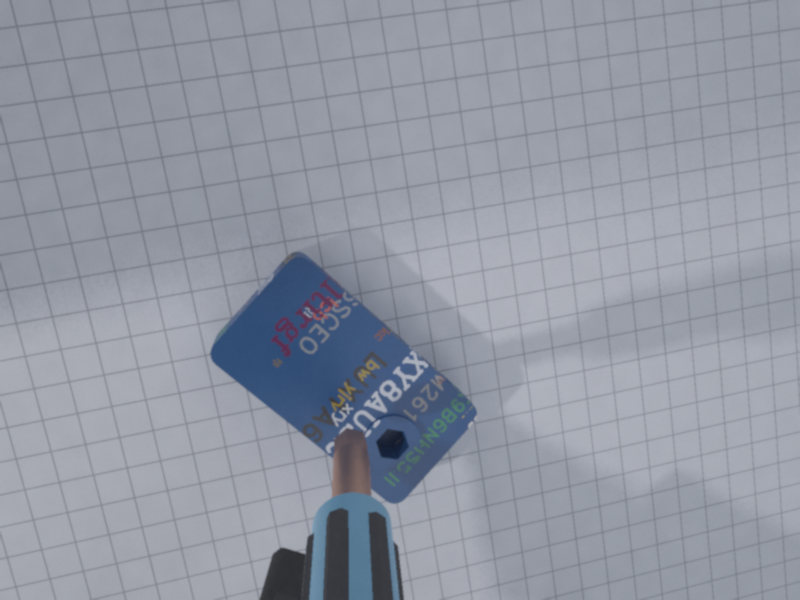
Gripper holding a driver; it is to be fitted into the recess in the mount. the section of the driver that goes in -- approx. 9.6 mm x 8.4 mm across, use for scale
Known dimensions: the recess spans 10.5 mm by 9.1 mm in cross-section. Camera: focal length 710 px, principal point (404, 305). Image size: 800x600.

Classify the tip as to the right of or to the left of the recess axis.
left
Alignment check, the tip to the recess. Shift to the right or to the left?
right
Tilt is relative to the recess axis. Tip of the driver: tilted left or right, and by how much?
Right by 8°
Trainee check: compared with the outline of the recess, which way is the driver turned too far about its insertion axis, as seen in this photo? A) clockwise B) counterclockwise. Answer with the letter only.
A
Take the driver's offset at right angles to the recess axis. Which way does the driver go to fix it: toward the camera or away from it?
Away from the camera, 11 mm.
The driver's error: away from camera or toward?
Toward the camera.
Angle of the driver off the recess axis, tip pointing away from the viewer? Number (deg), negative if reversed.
-5
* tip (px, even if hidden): (350, 441)
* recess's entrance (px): (392, 444)
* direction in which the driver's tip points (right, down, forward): [-0.08, -0.29, 0.95]
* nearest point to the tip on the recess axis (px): (400, 461)
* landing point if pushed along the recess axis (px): (346, 426)
